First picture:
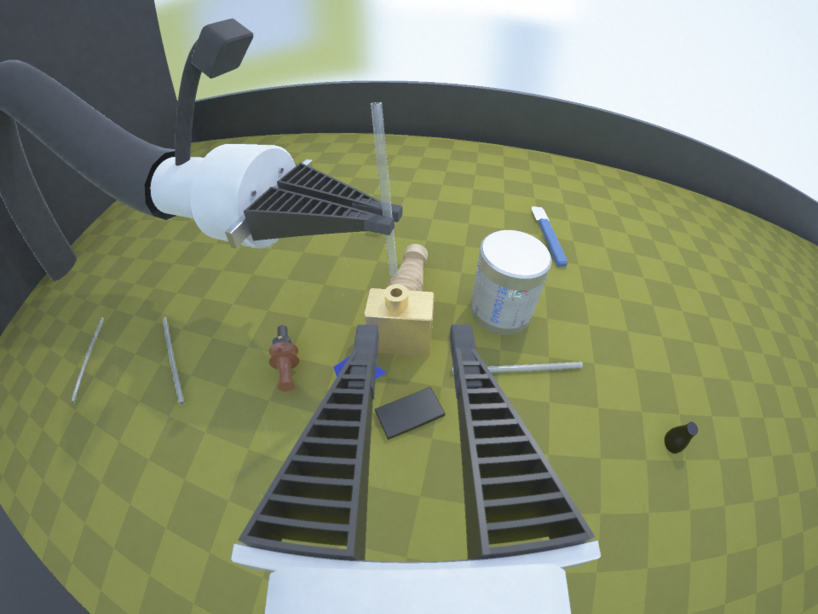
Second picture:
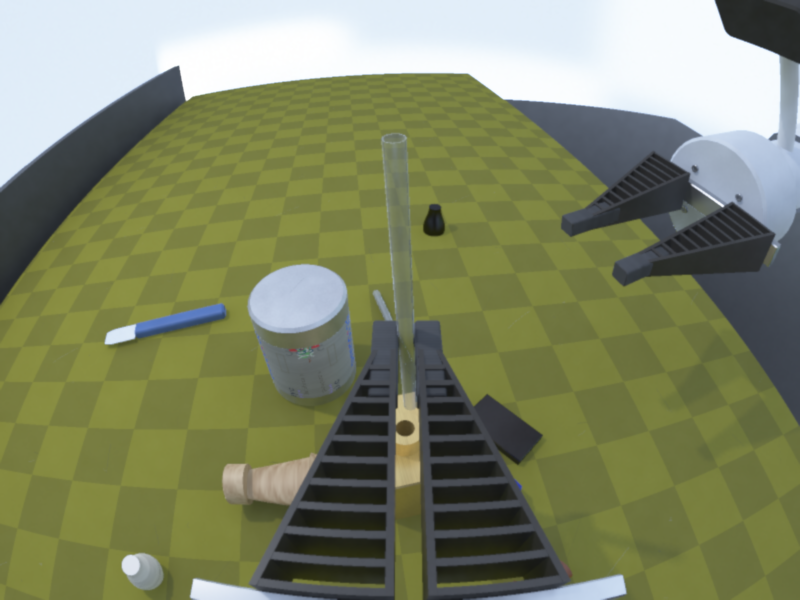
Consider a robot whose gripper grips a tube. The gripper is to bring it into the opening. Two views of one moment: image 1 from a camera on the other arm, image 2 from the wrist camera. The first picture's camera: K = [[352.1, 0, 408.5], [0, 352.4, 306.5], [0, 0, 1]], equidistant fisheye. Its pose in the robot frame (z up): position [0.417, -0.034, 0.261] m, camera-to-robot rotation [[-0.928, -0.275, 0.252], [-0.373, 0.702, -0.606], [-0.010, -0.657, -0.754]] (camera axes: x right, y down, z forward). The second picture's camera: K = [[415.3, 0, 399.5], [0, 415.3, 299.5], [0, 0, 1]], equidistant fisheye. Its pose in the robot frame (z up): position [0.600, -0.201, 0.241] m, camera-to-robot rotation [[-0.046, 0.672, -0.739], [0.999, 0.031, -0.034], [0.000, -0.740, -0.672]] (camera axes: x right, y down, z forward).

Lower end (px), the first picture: [393, 273]
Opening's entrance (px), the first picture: [396, 292]
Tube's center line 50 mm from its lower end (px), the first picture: [387, 213]
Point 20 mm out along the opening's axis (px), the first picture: [395, 273]
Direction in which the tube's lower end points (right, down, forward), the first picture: [0.05, 0.71, 0.71]
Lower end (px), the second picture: [410, 404]
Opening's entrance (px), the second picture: [405, 428]
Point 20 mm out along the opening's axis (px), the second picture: [405, 406]
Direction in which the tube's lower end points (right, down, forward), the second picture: [0.05, 0.70, 0.72]
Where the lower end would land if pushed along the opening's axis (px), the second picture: [409, 428]
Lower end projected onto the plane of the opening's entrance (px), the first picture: [394, 294]
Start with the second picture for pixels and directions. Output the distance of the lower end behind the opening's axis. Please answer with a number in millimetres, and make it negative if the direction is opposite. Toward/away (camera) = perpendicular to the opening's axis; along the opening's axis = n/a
0
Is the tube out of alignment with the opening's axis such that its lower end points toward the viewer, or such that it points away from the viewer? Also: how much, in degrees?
Away, 4 deg
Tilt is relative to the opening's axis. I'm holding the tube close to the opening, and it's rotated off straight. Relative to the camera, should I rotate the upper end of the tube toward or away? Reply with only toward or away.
away
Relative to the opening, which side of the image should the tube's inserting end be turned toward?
Left
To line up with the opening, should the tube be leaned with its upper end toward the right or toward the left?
Its upper end should be leaned toward the right.
